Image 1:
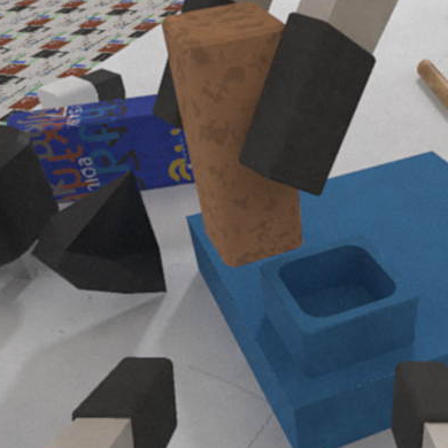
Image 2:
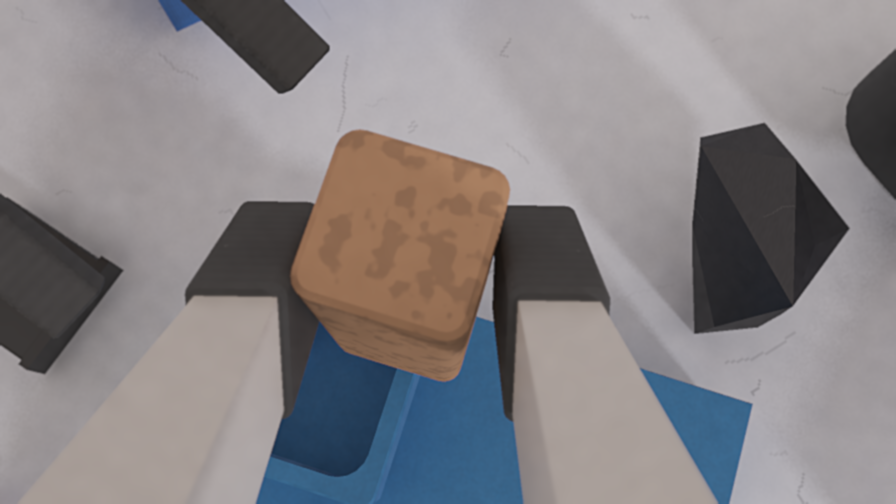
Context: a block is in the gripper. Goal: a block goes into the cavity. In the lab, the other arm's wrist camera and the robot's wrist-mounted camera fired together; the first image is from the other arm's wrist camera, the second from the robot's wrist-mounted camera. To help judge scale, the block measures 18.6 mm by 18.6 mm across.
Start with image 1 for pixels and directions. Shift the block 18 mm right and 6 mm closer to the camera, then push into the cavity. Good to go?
Yes. It's already straight, so go ahead.
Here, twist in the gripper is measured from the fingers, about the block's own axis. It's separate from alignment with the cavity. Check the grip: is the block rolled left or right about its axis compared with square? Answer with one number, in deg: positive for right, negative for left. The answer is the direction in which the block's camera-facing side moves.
-16.3
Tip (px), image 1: (253, 239)
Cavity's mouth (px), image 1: (335, 279)
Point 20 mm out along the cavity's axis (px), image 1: (333, 201)
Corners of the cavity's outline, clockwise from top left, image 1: (272, 266), (358, 241), (404, 292), (310, 323)
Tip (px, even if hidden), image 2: (413, 307)
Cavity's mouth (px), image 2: (311, 387)
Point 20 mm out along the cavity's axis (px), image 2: (290, 374)
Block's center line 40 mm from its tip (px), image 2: (403, 240)
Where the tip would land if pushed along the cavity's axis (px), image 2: (414, 316)
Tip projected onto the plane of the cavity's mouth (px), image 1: (258, 270)
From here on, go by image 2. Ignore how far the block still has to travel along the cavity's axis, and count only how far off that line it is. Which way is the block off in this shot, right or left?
It's off to the right.
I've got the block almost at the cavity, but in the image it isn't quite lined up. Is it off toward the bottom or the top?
top
